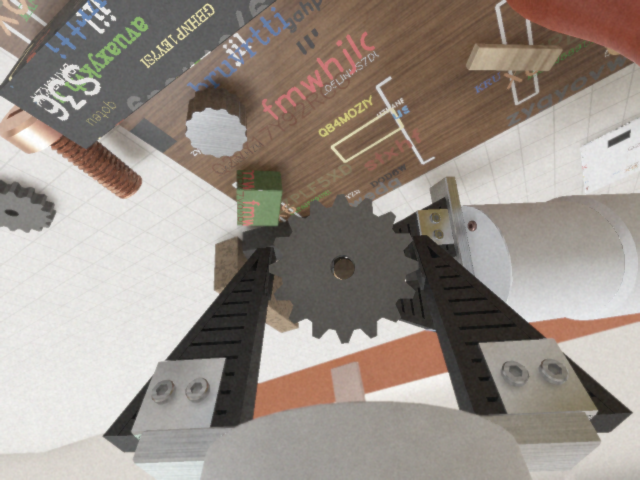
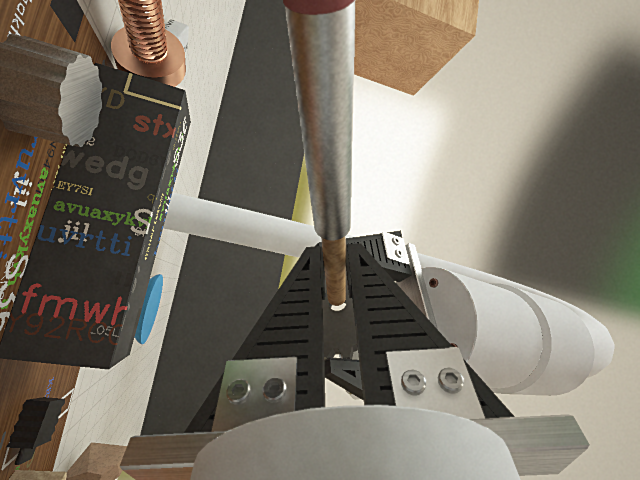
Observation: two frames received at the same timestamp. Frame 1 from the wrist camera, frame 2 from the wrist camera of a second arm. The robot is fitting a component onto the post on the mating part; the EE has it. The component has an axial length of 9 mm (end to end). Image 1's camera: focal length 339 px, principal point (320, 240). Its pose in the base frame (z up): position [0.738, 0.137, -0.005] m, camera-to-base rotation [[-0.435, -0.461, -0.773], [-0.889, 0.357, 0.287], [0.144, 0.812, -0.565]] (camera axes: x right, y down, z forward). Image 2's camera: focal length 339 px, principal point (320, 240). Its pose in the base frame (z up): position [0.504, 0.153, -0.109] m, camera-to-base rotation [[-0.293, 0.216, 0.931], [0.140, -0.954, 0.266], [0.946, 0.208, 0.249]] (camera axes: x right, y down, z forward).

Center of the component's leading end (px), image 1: (342, 268)
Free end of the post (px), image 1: (344, 269)
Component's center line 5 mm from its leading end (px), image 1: (342, 267)
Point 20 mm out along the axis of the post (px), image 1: (346, 261)
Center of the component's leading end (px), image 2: (337, 301)
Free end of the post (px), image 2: (336, 297)
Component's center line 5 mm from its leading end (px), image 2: (338, 306)
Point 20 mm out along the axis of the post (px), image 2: (337, 316)
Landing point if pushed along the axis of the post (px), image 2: (336, 296)
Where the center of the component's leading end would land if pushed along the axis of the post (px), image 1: (342, 269)
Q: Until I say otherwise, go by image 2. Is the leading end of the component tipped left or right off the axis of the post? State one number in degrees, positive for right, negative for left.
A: -5
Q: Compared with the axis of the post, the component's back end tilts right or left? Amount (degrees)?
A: 5° right
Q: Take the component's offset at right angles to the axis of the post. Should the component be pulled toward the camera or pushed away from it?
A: pulled
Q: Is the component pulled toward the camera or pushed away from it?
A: pushed
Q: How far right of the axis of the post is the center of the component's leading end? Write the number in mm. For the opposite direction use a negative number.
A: 0.1
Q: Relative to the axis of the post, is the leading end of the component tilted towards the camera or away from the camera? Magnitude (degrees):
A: 2° towards
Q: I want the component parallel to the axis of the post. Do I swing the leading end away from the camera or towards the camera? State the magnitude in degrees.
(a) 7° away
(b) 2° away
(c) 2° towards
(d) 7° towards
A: b
